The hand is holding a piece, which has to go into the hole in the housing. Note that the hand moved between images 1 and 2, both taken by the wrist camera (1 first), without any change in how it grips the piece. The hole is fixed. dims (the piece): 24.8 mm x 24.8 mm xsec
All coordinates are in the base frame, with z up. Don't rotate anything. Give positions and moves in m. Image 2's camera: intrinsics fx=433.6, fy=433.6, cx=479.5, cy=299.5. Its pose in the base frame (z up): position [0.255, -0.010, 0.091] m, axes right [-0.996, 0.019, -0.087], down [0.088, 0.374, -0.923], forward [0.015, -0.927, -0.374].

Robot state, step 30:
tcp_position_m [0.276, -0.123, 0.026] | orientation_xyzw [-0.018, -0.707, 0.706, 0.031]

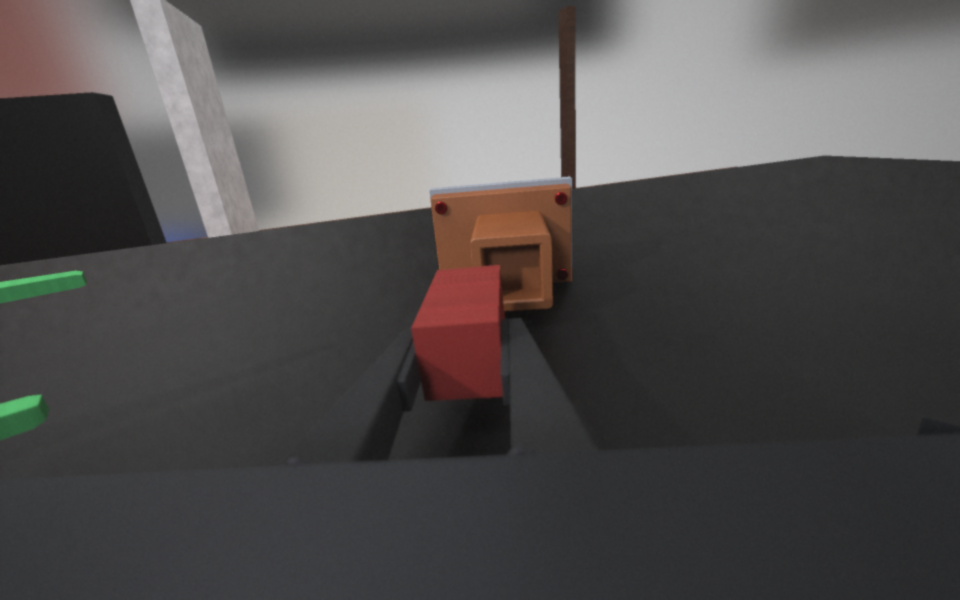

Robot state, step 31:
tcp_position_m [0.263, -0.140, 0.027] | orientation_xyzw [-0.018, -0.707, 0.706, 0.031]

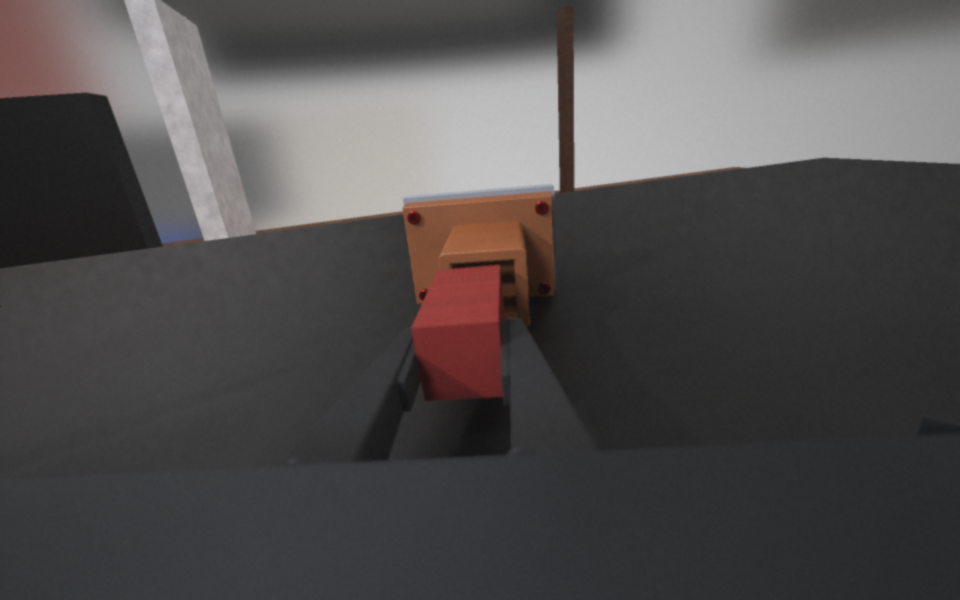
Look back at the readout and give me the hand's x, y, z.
[0.263, -0.140, 0.027]
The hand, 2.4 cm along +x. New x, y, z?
[0.287, -0.140, 0.027]
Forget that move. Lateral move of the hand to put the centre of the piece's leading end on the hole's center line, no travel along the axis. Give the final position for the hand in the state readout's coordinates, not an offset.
[0.258, -0.140, 0.027]
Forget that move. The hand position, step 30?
[0.276, -0.123, 0.026]
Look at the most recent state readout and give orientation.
[-0.018, -0.707, 0.706, 0.031]
